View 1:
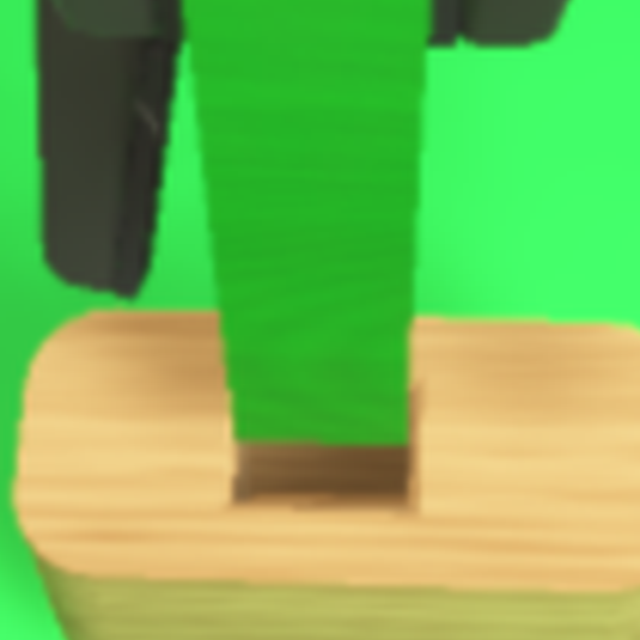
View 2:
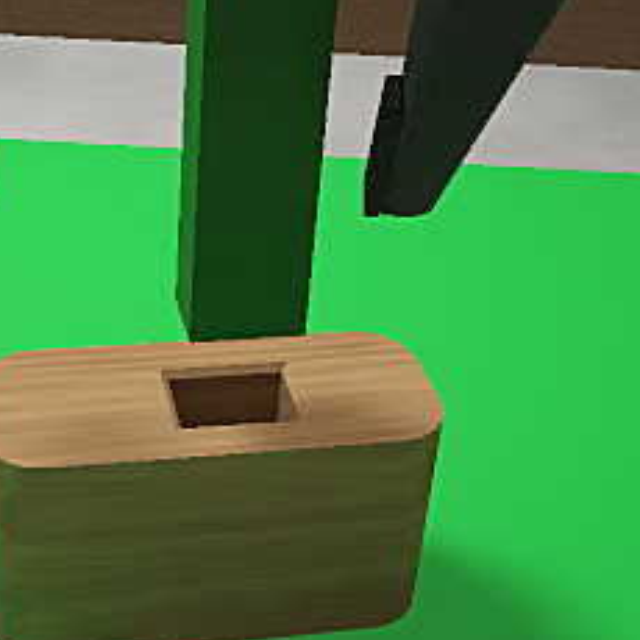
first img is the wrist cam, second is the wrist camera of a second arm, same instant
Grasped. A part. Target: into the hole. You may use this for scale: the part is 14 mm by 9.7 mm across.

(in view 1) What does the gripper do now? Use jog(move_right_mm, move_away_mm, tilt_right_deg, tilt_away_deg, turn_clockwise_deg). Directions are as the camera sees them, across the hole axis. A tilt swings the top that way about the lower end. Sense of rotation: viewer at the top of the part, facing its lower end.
jog(-0.2, -0.2, 0, 0, 0)
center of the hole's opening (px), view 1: (322, 440)
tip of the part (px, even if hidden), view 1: (322, 389)
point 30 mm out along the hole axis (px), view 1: (316, 296)
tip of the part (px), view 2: (239, 319)
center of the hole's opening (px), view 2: (233, 393)
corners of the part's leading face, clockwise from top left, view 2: (179, 303), (283, 297), (300, 336), (192, 343)
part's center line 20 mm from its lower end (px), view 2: (249, 170)
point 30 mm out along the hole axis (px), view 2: (250, 178)
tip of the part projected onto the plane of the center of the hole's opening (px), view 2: (233, 395)
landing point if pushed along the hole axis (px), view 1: (324, 438)
